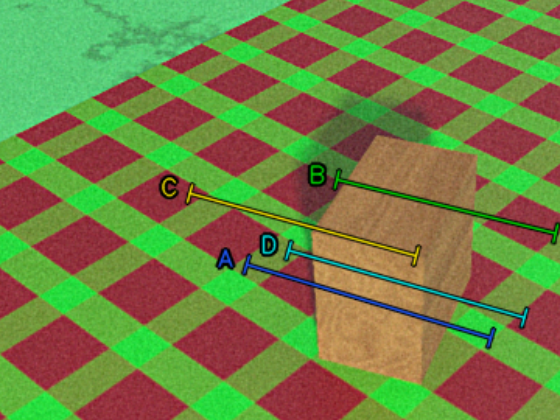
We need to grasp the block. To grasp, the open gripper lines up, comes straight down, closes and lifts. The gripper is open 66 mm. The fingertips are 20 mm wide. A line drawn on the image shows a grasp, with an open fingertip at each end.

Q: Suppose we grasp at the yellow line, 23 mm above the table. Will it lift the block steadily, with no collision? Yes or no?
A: No
